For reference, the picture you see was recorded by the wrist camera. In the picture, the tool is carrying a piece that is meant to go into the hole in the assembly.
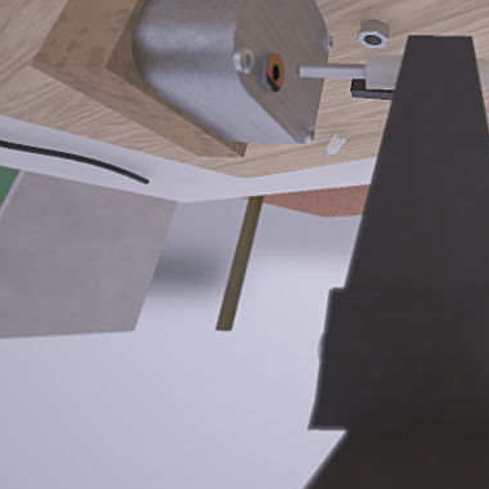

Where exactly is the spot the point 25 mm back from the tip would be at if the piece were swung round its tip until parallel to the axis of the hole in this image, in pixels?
(391, 72)
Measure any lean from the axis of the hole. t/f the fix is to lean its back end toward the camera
true
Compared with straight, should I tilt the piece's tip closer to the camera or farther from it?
Farther from the camera.
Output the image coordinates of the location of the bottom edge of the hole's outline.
(275, 81)
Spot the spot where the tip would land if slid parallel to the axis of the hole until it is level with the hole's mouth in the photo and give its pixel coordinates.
(276, 69)
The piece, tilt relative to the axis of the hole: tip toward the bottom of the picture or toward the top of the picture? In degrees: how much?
0°
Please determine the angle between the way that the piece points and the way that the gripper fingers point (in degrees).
93°
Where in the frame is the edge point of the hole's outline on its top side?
(275, 64)
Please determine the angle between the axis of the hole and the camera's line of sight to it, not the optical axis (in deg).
65°
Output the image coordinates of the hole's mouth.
(275, 72)
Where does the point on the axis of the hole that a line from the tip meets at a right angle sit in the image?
(298, 73)
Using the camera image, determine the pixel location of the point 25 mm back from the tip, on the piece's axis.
(392, 71)
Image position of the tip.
(298, 69)
